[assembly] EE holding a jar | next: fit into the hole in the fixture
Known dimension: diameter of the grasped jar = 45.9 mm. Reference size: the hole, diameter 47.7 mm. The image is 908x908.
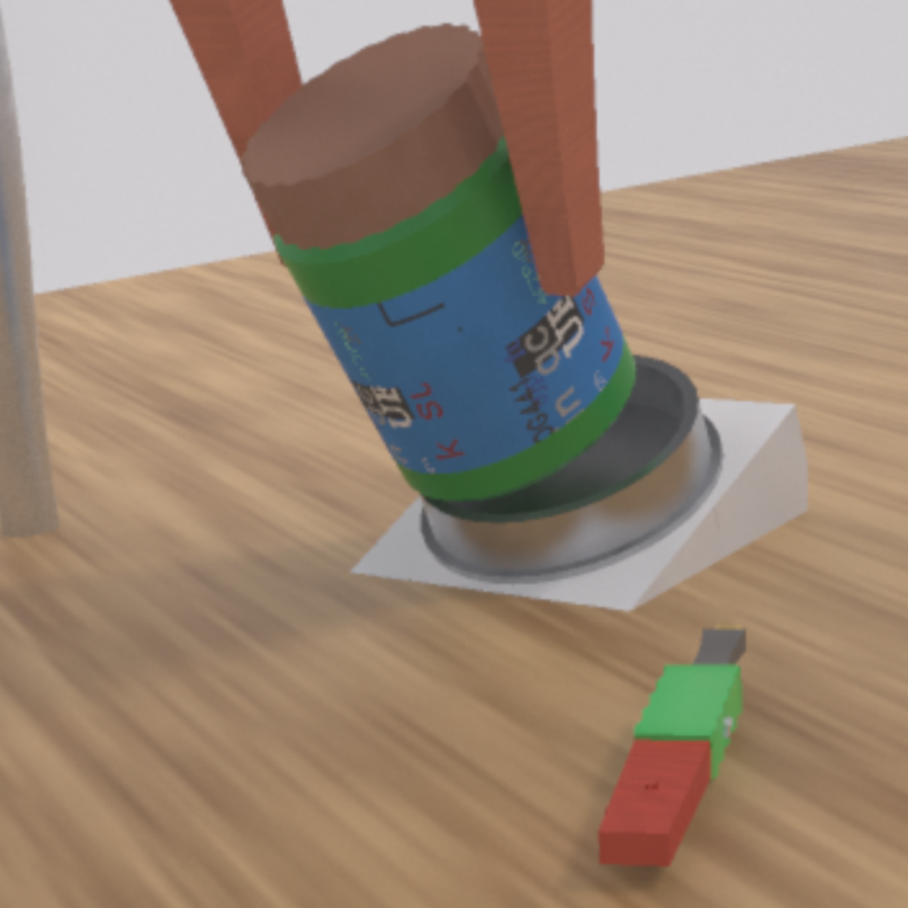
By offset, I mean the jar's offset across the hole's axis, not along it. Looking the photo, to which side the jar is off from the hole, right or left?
Left
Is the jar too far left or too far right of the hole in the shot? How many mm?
Left, 5.2 mm
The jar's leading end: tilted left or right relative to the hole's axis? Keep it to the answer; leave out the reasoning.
Right
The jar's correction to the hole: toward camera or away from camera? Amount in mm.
Toward camera, 2.1 mm.
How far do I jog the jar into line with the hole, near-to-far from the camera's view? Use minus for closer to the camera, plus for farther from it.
-2.1 mm
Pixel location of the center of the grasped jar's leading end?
(520, 423)
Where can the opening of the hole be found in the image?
(554, 435)
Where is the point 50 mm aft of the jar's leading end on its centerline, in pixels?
(400, 186)
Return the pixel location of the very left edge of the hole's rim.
(428, 477)
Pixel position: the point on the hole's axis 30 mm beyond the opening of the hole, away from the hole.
(509, 287)
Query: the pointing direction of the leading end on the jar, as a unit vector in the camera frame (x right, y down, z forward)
[0.45, 0.65, 0.61]
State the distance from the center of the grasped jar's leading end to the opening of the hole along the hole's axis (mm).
3.2 mm
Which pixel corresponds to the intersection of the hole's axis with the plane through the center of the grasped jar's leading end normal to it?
(549, 420)
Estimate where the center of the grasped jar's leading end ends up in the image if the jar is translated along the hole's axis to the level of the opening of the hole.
(524, 438)
